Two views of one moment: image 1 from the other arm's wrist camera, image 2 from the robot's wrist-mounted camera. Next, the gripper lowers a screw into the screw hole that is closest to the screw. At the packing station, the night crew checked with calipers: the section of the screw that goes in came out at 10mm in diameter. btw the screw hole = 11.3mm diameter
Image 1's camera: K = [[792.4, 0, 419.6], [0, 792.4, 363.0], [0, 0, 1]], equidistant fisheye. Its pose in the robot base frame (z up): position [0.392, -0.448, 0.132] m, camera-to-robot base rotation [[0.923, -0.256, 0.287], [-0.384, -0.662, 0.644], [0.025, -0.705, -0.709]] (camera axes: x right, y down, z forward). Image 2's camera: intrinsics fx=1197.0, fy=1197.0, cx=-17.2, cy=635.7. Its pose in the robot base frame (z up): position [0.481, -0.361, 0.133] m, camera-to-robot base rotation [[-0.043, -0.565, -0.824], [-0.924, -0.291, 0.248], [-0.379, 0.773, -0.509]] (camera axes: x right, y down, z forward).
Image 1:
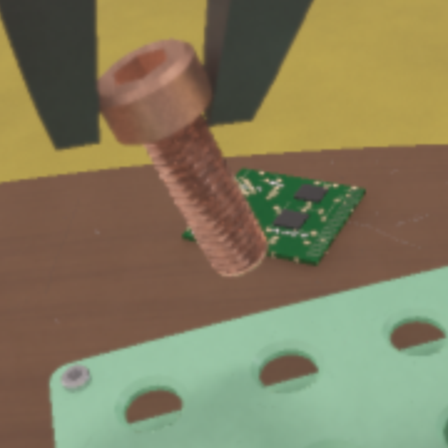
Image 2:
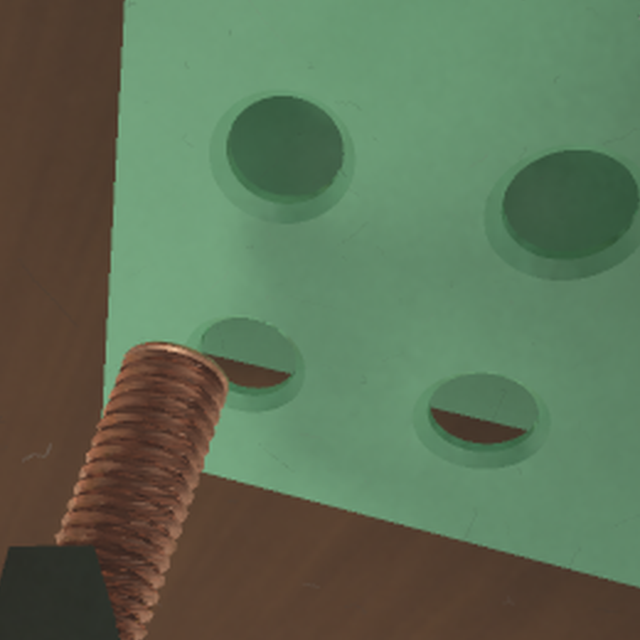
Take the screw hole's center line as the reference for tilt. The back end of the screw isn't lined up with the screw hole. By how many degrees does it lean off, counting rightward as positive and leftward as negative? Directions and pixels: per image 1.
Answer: -16°
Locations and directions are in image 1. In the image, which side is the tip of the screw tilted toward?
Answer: Right
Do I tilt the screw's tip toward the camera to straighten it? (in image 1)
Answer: Yes.
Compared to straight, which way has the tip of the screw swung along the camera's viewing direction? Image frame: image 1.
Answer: Away from the camera
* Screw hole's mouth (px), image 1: (287, 365)
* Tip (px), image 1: (241, 256)
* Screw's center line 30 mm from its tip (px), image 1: (162, 110)
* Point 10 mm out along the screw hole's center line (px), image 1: (282, 325)
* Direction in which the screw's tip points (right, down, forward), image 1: [0.23, 0.60, 0.77]
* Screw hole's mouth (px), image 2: (280, 159)
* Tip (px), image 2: (177, 371)
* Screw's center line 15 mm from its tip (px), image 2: (123, 520)
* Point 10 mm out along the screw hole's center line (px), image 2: (252, 222)
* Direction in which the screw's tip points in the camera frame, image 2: [0.34, -0.90, 0.26]
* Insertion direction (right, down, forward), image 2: [0.38, -0.77, 0.51]
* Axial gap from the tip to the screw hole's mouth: 26 mm
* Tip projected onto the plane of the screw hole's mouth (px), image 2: (253, 202)
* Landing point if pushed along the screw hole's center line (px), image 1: (258, 366)
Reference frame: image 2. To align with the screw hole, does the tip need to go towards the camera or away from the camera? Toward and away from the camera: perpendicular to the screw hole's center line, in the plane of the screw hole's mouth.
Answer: Towards
